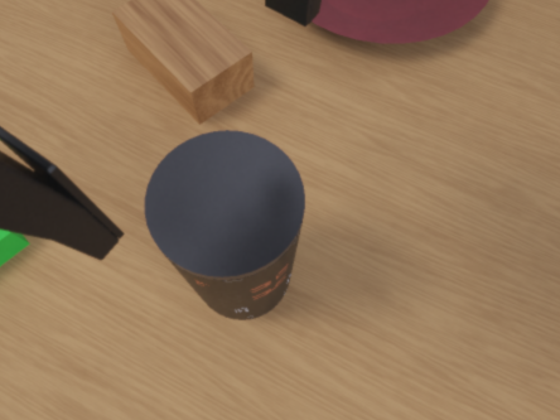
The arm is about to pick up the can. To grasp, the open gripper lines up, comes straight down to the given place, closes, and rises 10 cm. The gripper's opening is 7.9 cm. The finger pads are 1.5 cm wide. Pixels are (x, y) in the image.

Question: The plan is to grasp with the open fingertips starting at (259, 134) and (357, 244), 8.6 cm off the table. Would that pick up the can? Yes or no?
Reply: No
